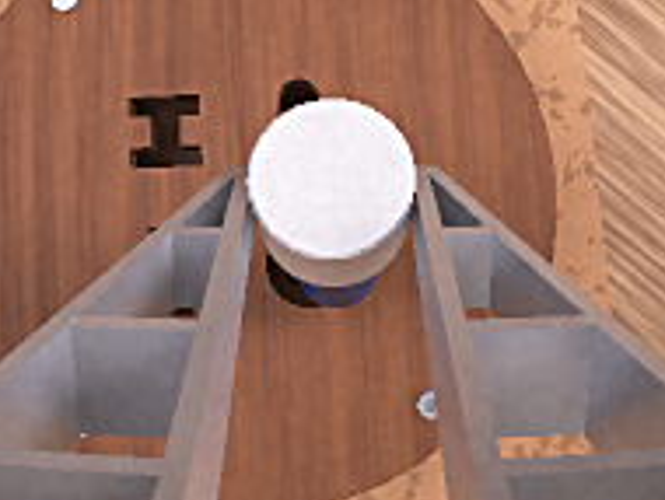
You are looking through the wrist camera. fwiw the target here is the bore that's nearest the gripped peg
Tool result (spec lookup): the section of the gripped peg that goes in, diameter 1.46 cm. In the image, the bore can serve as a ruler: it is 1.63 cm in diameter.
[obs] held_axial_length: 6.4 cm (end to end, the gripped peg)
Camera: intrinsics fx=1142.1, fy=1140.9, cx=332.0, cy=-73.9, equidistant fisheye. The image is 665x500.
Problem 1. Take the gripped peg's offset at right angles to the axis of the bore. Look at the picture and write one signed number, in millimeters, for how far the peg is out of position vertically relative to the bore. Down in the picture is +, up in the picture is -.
+1.2 mm
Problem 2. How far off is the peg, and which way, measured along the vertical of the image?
1.2 mm toward the bottom
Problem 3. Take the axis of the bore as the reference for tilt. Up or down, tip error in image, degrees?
Down 10°
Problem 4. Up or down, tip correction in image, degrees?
Up 10°
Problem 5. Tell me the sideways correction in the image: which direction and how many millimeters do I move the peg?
Left, 5.0 mm
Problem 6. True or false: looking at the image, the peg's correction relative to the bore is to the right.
False
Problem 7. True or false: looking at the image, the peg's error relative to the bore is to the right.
True
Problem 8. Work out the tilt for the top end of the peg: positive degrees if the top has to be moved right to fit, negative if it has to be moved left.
+2°
